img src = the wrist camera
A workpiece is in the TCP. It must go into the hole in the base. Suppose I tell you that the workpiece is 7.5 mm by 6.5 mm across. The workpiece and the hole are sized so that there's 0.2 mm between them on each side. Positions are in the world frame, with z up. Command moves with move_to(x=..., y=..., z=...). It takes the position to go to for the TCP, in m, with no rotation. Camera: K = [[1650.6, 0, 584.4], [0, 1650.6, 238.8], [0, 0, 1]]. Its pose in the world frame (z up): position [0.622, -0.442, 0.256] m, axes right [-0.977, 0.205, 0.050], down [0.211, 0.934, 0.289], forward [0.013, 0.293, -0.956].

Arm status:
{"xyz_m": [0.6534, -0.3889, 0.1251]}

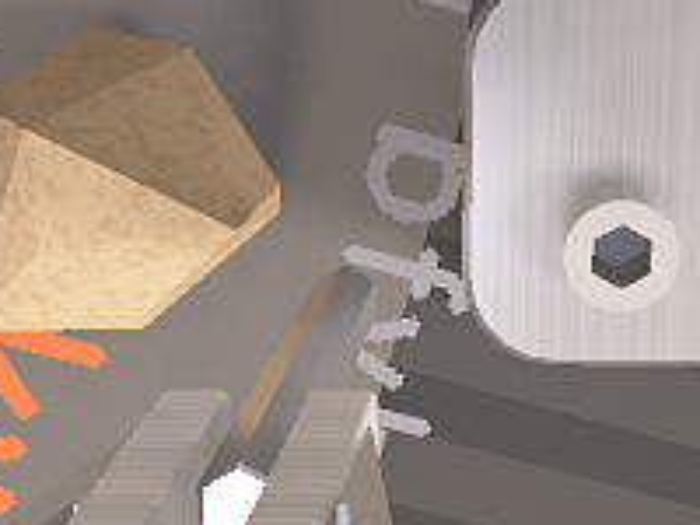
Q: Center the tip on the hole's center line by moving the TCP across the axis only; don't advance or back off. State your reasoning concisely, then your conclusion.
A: Now at [0.6534, -0.3889, 0.1251]
Move by [-0.0308, 0.0057, 0.0000]
x: 0.6534 - 0.0308 = 0.6226
y: -0.3889 + 0.0057 = -0.3832
z: 0.1251 + 0.0000 = 0.1251
Final answer: move_to(x=0.6226, y=-0.3832, z=0.1251)
